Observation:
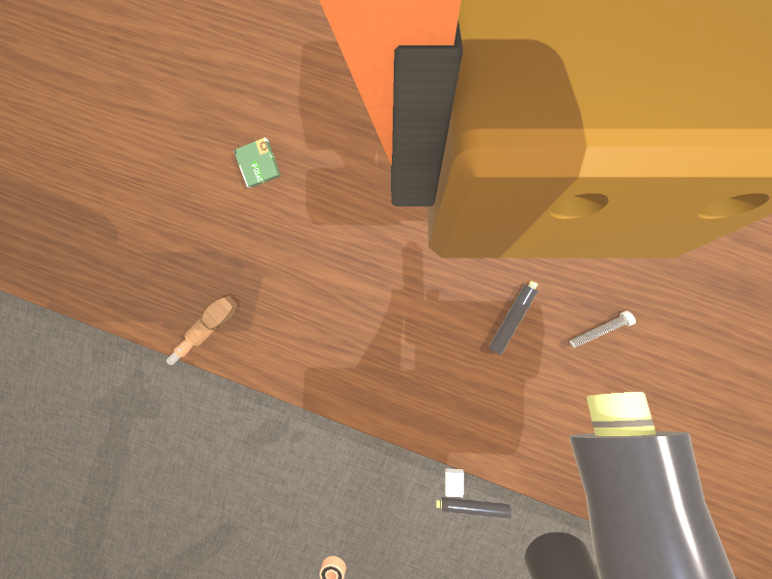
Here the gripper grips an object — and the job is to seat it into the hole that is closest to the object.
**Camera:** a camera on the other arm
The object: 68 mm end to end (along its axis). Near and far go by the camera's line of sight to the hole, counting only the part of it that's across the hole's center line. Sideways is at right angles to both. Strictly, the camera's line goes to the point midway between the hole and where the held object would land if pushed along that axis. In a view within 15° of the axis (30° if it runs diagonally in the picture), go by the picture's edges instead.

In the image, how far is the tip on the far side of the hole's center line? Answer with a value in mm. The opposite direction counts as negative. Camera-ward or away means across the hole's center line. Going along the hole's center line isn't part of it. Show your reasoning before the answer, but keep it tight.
Tip at (614, 394), hole at (578, 207)
Gap along the axis ≈ 26.0 mm
Pushed straight in, it lands at (584, 215)
Its miss has a component of 10.0 px to the far side
Scale that way ≈ 2.8 px/mm
Offset = 10.0 / 2.8 = 3.6 mm
So: +3.6
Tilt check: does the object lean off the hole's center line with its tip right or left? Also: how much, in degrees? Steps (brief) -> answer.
Tip at (614, 394)
10 mm back along its center line: (636, 478)
If it were straight, that would be at (627, 477)
The difference has a component of 8.3 px right
At about 9.73 px/mm, that's 8.3 / 9.73 = 0.9 mm
Its rear end leans asin(0.9 / 10) = 5° that way, so its tip points left
So: left, 5°
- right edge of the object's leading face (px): (644, 391)
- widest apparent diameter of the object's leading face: 58 px
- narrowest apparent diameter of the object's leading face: 2 px
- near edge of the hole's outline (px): (576, 195)
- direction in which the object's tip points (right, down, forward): [-0.05, -0.94, 0.34]
